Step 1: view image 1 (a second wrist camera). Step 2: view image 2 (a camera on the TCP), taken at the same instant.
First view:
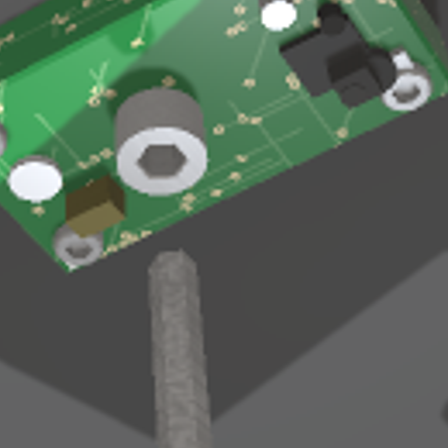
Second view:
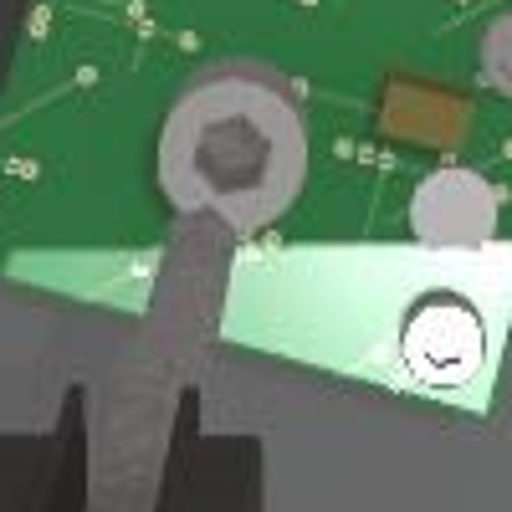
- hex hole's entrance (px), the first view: x=162, y=161
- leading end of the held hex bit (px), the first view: x=172, y=264
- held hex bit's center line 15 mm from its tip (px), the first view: x=179, y=365
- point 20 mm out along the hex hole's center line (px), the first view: x=171, y=281
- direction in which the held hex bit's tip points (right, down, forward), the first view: [-0.06, -0.56, 0.82]
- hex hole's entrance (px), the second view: x=232, y=156
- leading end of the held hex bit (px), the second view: x=202, y=243
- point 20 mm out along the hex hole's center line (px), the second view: x=215, y=240
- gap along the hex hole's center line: 18.5 mm
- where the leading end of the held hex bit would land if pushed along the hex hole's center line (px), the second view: x=219, y=164
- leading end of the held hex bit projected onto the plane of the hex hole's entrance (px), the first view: x=163, y=154
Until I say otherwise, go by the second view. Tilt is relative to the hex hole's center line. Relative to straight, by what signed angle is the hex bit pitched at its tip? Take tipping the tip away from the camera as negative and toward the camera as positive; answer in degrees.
+2°
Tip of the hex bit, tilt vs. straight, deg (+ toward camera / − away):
2°
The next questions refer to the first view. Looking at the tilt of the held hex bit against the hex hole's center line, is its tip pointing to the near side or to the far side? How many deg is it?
far side, 2°
